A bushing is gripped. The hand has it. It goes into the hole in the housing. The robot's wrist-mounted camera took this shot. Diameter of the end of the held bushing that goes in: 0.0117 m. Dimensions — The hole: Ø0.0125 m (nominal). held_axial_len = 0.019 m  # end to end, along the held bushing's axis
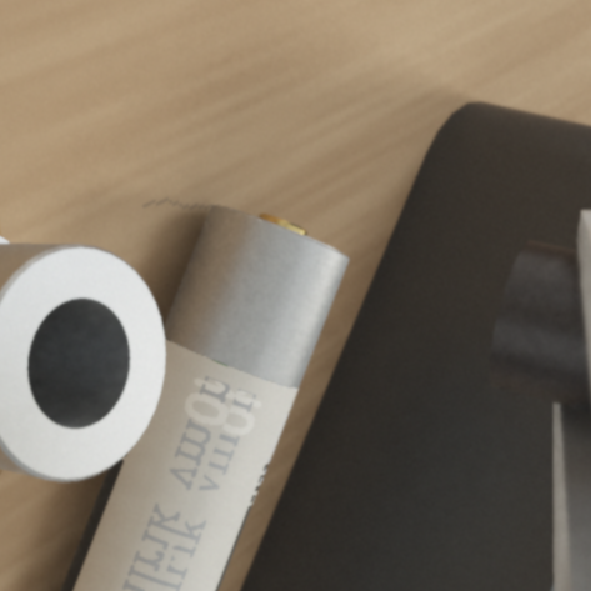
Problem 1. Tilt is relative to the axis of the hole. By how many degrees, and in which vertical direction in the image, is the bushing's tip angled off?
10° up

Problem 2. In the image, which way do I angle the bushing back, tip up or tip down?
Tip down

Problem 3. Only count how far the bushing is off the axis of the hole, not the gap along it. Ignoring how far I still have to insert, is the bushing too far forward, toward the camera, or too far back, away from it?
It's too far back.

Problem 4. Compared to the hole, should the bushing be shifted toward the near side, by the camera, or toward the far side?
Toward the near side, 11 mm.

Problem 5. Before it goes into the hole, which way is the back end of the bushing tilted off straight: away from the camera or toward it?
The back end is tilted 19° away from the camera.

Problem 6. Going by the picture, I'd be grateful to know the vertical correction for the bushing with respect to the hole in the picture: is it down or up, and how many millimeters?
Down, 7 mm
